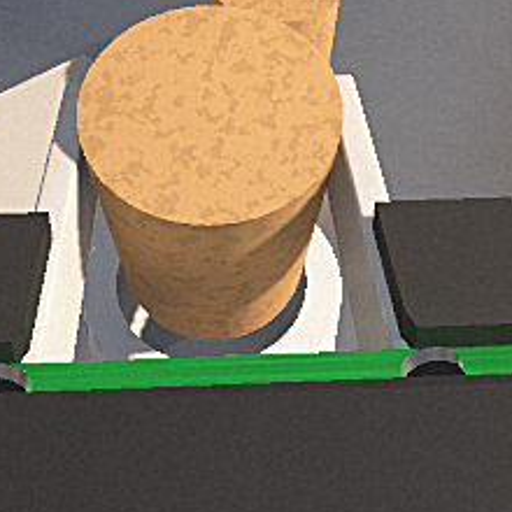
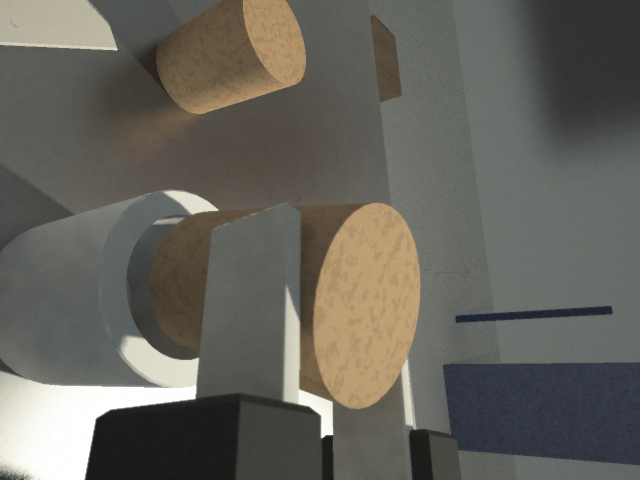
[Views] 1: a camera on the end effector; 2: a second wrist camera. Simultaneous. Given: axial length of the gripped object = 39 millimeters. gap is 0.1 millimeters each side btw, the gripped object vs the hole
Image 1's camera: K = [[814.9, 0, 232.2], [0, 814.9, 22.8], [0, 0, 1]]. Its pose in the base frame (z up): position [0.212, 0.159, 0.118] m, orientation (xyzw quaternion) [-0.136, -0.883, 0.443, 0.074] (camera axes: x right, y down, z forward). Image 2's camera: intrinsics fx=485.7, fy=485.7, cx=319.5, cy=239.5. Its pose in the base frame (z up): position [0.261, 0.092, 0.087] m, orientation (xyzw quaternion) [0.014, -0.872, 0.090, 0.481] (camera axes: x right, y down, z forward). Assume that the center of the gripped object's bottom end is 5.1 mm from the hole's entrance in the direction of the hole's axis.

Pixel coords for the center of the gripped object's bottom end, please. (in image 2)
[208, 279]

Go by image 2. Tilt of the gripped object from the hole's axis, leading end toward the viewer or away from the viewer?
Away

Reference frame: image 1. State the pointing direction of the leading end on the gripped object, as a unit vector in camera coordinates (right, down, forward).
[-0.01, 0.66, 0.75]

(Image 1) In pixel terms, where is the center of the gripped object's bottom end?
[213, 250]

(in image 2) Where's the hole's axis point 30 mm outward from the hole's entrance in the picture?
[309, 269]

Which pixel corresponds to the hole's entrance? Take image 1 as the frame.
[211, 276]

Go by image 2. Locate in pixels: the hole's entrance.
[189, 285]

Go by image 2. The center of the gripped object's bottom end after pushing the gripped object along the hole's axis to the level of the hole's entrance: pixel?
[191, 281]

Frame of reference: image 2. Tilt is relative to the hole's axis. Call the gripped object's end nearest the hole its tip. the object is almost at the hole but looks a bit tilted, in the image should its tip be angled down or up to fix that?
its tip should be angled down.

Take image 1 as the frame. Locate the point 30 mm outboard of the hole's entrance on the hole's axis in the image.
[210, 139]

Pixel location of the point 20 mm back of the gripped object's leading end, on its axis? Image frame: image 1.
[212, 184]

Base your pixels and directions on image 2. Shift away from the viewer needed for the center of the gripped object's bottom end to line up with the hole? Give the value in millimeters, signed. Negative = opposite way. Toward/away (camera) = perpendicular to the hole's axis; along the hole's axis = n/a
-1

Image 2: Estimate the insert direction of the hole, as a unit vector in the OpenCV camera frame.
[-0.84, 0.14, 0.52]

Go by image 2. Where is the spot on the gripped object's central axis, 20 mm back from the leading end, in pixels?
[283, 290]

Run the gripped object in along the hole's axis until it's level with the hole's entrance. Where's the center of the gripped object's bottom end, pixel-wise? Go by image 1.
[214, 271]
